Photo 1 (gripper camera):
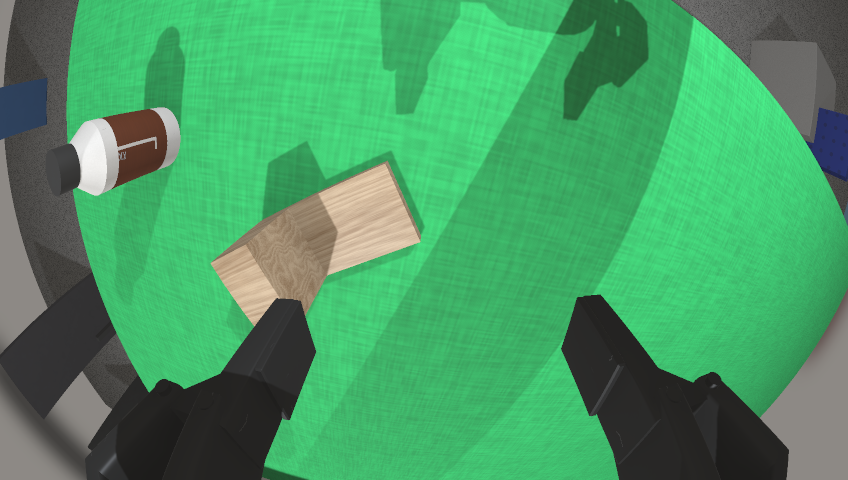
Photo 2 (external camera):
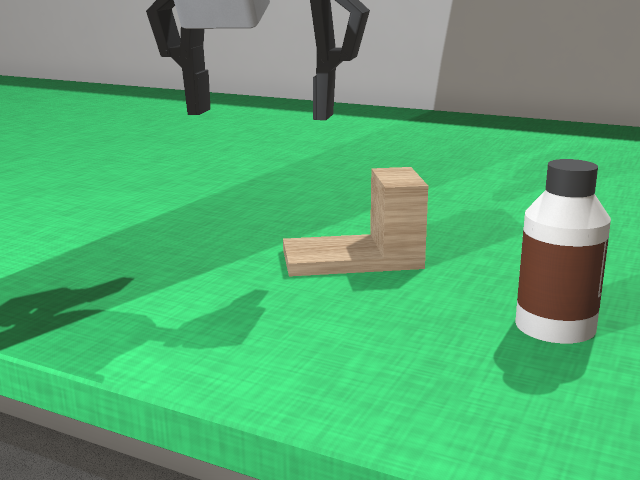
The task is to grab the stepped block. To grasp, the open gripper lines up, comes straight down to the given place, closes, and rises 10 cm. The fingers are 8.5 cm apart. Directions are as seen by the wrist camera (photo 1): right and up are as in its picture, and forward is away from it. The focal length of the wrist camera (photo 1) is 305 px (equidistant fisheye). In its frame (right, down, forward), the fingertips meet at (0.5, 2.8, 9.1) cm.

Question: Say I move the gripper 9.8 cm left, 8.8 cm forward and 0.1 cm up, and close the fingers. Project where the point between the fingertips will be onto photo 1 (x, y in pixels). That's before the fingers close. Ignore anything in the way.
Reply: (278, 283)

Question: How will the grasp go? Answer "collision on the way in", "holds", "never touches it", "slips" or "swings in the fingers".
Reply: holds

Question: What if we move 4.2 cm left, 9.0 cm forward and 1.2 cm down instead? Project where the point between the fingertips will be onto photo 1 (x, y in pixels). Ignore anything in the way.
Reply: (363, 306)

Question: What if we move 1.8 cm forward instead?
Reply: (437, 317)

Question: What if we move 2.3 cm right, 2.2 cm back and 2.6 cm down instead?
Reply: (526, 434)
